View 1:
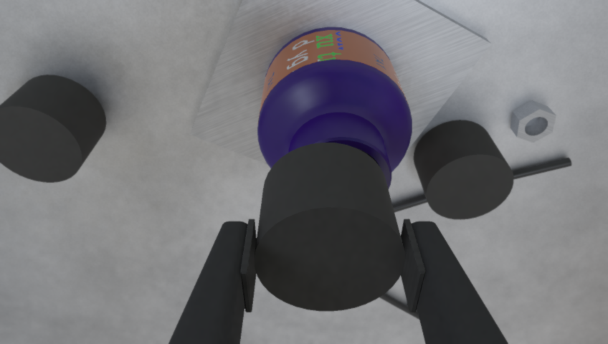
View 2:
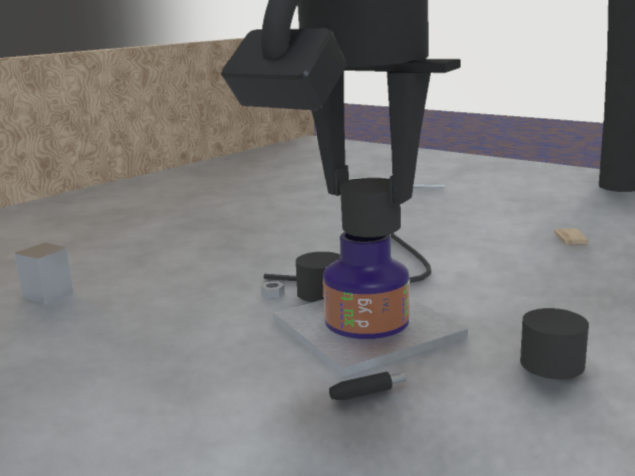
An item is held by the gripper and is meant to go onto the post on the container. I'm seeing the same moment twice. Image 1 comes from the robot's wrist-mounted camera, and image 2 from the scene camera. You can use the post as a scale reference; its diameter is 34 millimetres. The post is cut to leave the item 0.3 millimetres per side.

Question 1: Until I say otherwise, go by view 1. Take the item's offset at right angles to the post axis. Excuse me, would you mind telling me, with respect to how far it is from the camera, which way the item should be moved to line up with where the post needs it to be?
Farther from the camera
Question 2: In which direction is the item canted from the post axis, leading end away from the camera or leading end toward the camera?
away
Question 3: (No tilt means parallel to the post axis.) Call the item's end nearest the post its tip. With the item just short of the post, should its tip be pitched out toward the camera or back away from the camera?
Out toward the camera
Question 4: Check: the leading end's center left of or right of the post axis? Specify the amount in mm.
left, 5.0 mm
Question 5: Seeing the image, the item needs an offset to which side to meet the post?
The right
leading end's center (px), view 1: [324, 194]
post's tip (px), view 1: [339, 182]
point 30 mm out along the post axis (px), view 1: [347, 252]
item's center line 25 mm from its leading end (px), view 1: [328, 253]
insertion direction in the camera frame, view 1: [0.00, -0.61, 0.79]
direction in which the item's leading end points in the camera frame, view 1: [0.00, -0.58, 0.81]
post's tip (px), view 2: [365, 235]
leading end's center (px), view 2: [371, 226]
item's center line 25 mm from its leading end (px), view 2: [370, 190]
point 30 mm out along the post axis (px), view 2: [364, 191]
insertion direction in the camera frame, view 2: [0.04, 0.95, 0.31]
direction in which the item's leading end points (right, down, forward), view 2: [0.06, 0.94, 0.34]
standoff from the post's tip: 6.5 mm
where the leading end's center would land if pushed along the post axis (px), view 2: [371, 236]
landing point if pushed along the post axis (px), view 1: [324, 181]
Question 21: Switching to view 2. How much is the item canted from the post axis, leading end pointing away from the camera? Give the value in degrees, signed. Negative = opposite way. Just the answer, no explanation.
2
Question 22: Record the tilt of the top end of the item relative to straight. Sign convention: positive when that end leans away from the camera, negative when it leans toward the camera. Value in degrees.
-2°
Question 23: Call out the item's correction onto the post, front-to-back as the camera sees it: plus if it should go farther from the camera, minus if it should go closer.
+2.7 mm
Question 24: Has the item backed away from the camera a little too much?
No
